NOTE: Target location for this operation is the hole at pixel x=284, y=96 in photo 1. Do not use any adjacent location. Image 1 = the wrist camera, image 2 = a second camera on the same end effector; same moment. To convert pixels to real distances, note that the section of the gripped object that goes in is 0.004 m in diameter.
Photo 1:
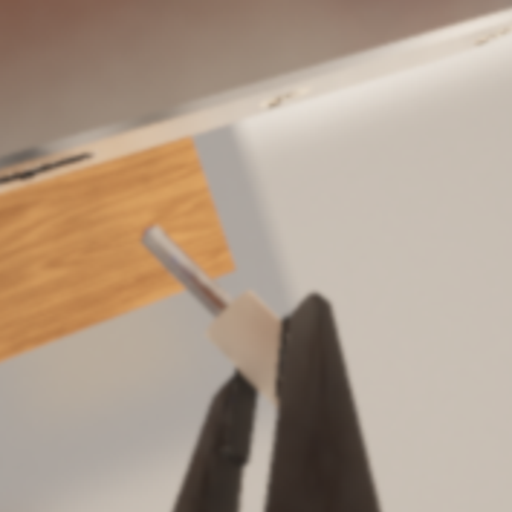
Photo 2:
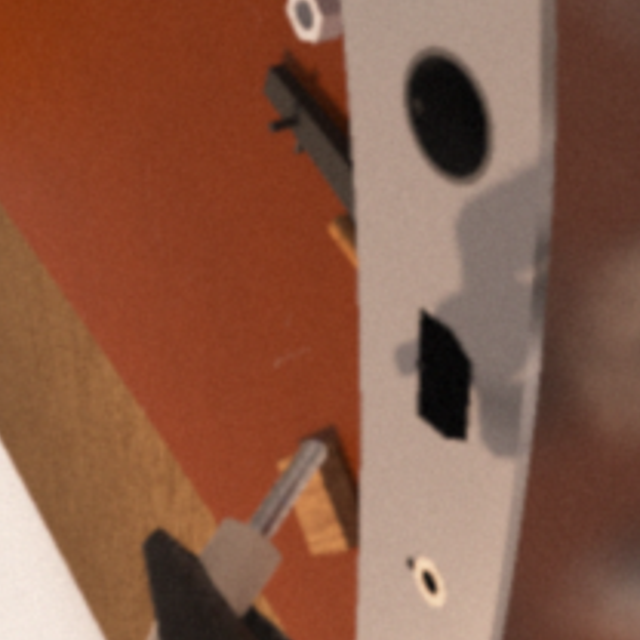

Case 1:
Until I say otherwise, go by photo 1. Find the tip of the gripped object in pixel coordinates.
(147, 232)

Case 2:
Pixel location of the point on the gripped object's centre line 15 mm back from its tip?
(214, 299)

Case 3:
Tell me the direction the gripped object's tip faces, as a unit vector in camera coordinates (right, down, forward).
[-0.70, -0.71, 0.02]

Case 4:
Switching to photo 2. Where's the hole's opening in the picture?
(429, 582)

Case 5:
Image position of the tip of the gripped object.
(317, 445)

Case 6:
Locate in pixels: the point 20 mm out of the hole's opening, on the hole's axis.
(324, 631)

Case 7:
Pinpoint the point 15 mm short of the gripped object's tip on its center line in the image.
(263, 524)

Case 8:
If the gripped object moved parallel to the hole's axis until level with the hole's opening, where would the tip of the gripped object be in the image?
(384, 418)

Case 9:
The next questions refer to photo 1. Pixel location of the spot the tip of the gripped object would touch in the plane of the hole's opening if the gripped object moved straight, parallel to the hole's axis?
(119, 153)

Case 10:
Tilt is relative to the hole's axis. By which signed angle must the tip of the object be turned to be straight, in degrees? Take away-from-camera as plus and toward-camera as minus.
-17°

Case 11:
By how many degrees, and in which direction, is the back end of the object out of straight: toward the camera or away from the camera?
17°, toward the camera

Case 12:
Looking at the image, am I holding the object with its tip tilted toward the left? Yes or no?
Yes

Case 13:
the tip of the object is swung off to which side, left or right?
left

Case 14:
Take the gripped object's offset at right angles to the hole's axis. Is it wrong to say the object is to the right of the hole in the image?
Yes

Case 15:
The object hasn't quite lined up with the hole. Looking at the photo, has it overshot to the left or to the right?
It has overshot to the left.

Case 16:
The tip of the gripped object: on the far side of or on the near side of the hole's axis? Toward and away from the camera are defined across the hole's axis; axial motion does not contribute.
far side

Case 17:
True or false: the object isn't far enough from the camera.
False

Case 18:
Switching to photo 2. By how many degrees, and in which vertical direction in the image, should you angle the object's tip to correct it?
31° down

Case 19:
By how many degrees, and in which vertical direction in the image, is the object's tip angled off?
31° up

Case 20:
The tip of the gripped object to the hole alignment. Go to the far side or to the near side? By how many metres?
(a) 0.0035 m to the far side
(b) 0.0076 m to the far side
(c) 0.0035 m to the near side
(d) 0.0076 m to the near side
b

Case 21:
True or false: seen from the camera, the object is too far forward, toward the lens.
True
